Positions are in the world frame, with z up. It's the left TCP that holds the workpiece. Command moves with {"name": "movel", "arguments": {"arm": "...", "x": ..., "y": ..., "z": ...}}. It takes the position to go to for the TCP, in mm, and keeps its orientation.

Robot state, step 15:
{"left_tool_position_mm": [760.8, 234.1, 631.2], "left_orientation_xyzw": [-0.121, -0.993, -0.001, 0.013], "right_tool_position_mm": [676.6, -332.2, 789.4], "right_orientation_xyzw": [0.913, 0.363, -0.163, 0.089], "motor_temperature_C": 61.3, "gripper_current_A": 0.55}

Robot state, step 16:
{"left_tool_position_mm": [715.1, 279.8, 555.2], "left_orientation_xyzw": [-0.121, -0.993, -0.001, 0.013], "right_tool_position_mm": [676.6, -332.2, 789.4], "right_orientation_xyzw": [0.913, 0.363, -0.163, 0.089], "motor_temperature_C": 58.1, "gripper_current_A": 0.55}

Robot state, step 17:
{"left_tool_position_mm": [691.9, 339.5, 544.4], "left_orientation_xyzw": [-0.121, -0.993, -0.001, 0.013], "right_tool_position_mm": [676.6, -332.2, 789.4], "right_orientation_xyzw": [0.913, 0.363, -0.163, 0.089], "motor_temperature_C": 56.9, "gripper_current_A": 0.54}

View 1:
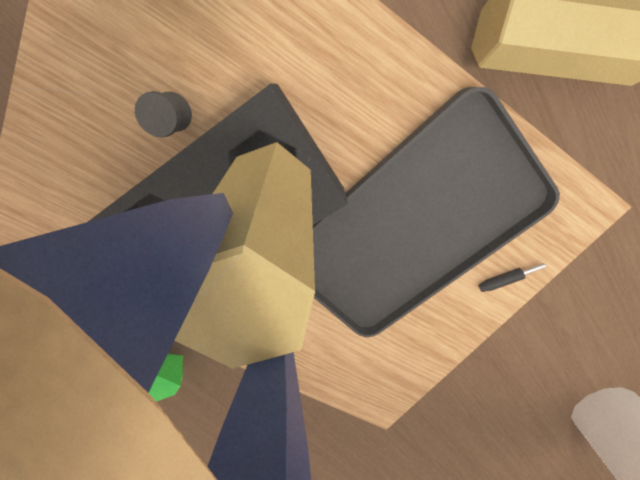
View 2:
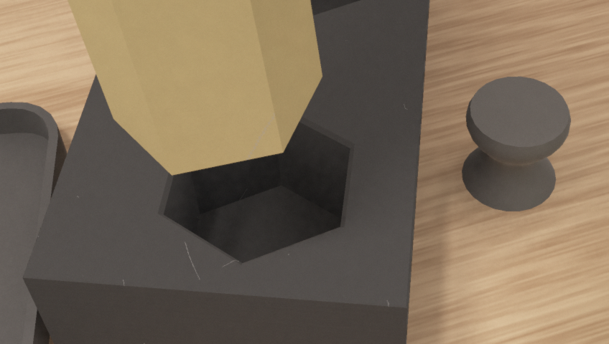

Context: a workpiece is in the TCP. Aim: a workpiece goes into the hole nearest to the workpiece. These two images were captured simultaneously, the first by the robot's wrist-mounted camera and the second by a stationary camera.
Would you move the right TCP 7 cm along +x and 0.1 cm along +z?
{"name": "movel", "arguments": {"arm": "right", "x": 746.6, "y": -332.2, "z": 790.4}}

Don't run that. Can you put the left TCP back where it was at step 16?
{"name": "movel", "arguments": {"arm": "left", "x": 715.1, "y": 279.8, "z": 555.2}}

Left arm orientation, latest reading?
[-0.121, -0.993, -0.001, 0.013]
